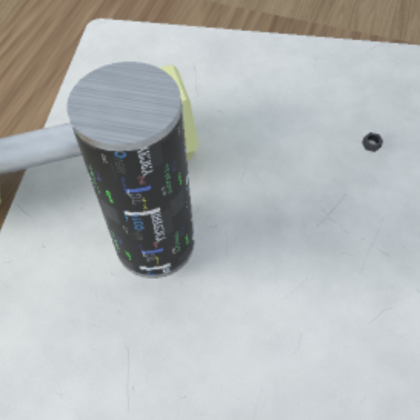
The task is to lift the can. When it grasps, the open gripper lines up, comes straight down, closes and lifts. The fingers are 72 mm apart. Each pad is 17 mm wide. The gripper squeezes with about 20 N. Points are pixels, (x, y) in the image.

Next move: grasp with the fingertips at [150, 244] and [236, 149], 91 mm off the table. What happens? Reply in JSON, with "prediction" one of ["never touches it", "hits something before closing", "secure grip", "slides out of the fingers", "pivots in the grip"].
{"prediction": "never touches it"}
